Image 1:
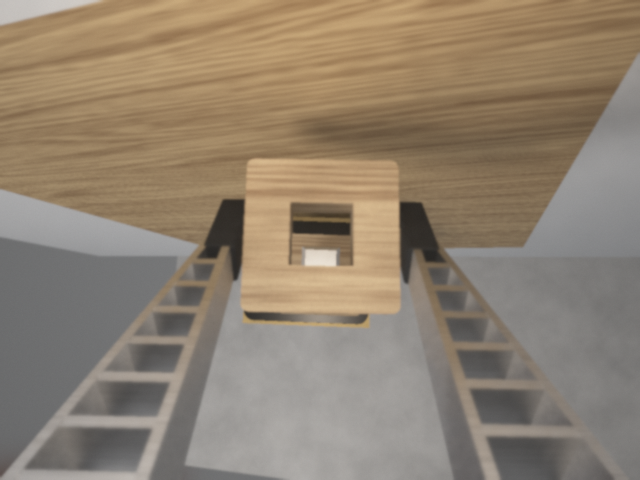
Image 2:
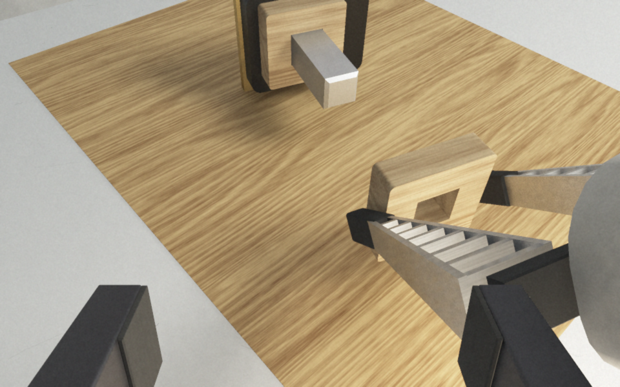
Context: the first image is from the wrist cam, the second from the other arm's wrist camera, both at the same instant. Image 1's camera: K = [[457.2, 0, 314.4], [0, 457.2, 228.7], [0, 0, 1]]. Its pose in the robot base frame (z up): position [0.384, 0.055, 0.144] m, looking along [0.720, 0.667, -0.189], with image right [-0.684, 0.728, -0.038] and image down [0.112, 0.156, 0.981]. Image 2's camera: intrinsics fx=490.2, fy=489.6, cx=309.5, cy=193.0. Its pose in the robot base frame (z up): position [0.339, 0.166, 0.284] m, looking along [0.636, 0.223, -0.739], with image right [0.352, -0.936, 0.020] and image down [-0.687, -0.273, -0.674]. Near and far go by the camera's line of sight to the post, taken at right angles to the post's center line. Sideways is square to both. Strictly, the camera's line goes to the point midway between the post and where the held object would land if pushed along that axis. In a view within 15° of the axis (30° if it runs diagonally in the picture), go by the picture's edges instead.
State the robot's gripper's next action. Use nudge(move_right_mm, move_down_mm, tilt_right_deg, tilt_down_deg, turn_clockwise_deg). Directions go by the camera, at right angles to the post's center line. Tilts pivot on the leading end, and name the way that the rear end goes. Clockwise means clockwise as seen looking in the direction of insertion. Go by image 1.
nudge(-0.3, -0.1, 0, 0, 1)
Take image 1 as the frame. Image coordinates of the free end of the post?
(320, 265)
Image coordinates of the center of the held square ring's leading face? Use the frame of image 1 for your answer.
(321, 241)
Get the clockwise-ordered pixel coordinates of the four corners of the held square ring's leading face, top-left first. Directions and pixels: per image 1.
(253, 172), (391, 174), (393, 314), (247, 311)
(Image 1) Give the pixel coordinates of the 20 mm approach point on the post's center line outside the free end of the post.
(320, 260)
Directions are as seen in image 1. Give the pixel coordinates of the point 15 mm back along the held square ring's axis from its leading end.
(321, 234)
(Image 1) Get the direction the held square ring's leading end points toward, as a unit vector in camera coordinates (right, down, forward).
[0.01, 0.19, 0.98]
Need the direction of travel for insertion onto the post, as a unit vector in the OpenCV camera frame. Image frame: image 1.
[0.01, 0.19, 0.98]
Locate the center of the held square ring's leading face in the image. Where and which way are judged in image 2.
(416, 187)
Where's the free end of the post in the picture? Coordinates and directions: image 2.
(342, 92)
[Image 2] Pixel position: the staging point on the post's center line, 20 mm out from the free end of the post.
(358, 112)
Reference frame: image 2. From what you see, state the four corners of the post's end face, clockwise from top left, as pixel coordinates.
(329, 83), (356, 76), (354, 101), (328, 107)
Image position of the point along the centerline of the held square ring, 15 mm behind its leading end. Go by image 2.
(433, 210)
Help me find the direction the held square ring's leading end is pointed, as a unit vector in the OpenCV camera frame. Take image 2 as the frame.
[-0.39, -0.68, 0.61]
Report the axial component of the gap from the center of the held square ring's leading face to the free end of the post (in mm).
80.7 mm
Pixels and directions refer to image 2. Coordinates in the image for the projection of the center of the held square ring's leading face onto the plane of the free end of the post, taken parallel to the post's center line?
(341, 92)
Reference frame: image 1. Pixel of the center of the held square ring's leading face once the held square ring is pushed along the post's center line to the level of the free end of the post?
(320, 265)
